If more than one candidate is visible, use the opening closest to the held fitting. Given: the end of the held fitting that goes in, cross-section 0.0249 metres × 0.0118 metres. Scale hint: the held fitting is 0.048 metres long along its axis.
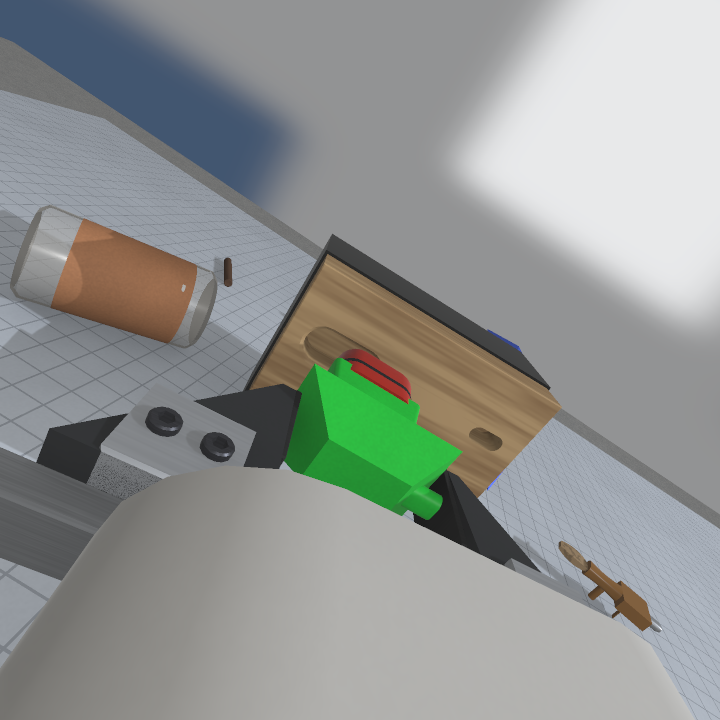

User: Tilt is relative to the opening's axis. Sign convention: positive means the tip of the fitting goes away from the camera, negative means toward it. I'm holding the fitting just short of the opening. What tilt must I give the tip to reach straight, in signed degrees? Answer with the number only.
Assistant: 2
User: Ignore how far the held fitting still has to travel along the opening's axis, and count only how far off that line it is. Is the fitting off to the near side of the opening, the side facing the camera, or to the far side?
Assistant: far
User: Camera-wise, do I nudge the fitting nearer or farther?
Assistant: nearer
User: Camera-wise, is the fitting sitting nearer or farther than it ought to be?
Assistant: farther
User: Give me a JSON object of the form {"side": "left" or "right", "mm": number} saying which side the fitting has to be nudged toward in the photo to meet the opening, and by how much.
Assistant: {"side": "left", "mm": 10.1}
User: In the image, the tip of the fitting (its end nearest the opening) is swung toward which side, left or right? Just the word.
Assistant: right
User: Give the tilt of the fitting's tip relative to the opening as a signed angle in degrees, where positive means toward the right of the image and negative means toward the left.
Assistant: +6°
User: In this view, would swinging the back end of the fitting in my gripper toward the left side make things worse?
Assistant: Yes
